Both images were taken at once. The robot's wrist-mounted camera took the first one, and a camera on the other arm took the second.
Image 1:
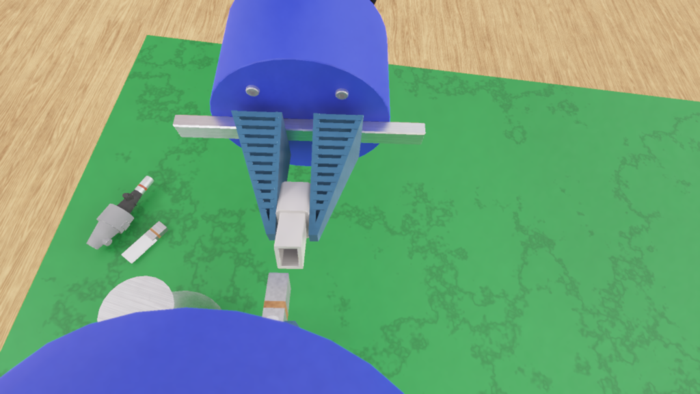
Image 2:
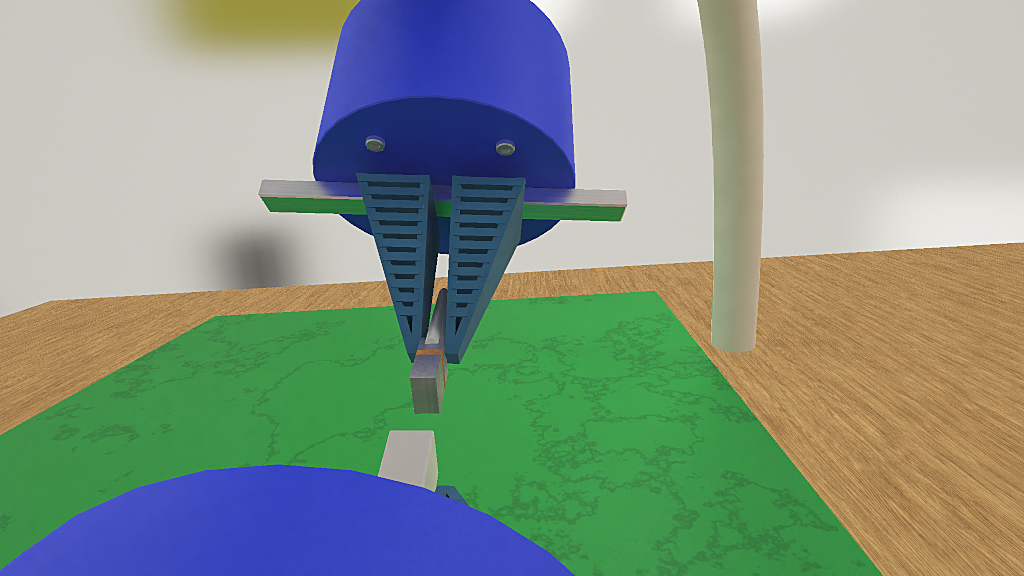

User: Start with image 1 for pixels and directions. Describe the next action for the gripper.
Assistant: Tilt the gripped component's rear end 5.6 degrees nearer to the camera, pivoting on its tip. Move the gripped component 2 mm to the right and 5 mm further from the camera. Then guide it straight in.

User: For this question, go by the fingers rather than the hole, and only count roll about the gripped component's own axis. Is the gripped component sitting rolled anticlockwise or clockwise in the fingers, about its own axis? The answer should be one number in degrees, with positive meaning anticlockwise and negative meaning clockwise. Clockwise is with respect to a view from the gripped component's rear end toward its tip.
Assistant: -3.1
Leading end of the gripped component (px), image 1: (280, 279)
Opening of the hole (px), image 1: (289, 258)
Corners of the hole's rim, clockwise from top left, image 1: (278, 248), (297, 249), (299, 266), (281, 266)
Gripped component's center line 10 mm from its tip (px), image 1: (276, 310)
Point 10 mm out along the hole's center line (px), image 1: (285, 283)
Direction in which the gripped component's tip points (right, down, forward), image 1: [0.00, -0.78, 0.62]
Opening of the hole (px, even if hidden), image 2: (414, 453)
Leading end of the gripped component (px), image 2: (424, 396)
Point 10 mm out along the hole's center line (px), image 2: (421, 419)
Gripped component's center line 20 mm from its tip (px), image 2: (436, 349)
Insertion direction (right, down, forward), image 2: [0.00, 0.51, -0.86]
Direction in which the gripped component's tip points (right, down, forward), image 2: [0.00, 0.43, -0.90]
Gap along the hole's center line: 12 mm
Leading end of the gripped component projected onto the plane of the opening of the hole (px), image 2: (416, 435)
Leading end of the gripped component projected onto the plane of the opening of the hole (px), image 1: (285, 249)
